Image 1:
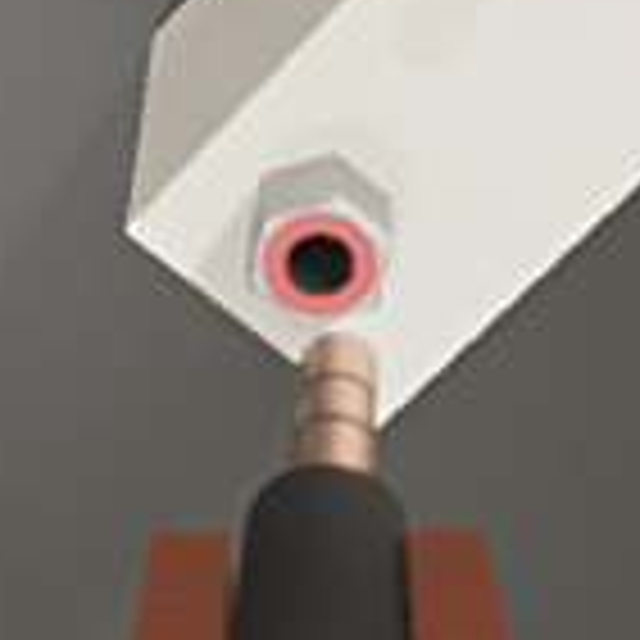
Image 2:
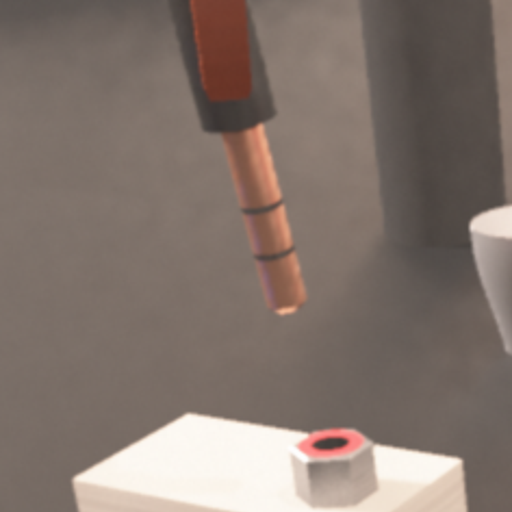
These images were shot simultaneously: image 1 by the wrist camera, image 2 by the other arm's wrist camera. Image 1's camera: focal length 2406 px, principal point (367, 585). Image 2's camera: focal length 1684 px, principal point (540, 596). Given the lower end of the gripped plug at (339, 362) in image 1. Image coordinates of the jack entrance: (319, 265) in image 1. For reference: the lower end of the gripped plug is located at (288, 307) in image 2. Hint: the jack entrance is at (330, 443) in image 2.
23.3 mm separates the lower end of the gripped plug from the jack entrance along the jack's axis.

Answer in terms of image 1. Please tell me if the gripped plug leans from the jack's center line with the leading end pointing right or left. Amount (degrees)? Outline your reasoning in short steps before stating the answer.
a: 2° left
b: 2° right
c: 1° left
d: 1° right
Leading end at (339, 362)
30 mm back along its center line: (326, 536)
If it were straight, that would be at (342, 579)
The difference has a component of 16.2 px left
At about 14.36 px/mm, that's 16.2 / 14.36 = 1.1 mm
Its rear end leans asin(1.1 / 30) = 2° that way, so its leading end points right
Answer: b

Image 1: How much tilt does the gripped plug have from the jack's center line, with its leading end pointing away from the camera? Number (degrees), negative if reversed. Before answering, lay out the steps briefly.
If it were straight, the gripped plug would be seen about 30° from end-on
It's seen about 24° from end-on
Its rear end leans 30 - 24 = 6° towards the camera, so its leading end points away from the camera
Answer: 6

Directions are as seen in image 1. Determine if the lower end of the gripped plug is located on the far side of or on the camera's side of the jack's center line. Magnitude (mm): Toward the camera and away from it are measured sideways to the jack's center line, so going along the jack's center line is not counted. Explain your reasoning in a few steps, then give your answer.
Image 1: leading end at (339, 362), jack at (319, 265)
Image 2: leading end at (288, 307), jack at (330, 443)
Let g be the gap along the axis, d the offset away from image 1's camera, and s the offset to the right in image 1
s ≈ 1.6 mm
In image 1 it looks 7.7 mm out along the axis: 0.47 g + 0.88 d - 0.01 s = 7.7
In image 2 it looks 22.1 mm out along the axis: 0.93 g + 0.03 d + 0.38 s = 22.1
Solving: g = 23.2 mm, d = -3.6 mm
Answer: camera's side, 3.6 mm

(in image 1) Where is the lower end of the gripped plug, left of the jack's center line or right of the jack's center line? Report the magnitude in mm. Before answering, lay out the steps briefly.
Leading end at (339, 362), jack at (319, 265)
Gap along the axis ≈ 23.3 mm
Pushed straight in, it lands at (338, 228)
Its miss has a component of 18.3 px right
Scale that way ≈ 11.3 px/mm
Offset = 18.3 / 11.3 = 1.6 mm
Answer: right, 1.6 mm
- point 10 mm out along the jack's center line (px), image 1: (320, 320)
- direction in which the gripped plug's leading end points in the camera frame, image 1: [0.02, -0.48, 0.87]
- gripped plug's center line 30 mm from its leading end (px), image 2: (239, 120)
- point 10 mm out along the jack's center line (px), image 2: (323, 386)
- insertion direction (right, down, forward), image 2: [0.06, 0.88, 0.47]
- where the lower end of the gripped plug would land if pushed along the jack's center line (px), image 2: (307, 443)

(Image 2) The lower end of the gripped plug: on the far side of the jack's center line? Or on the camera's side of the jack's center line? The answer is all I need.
far side

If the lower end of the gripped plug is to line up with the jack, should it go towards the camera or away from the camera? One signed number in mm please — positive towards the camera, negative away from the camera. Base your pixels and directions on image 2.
1.4
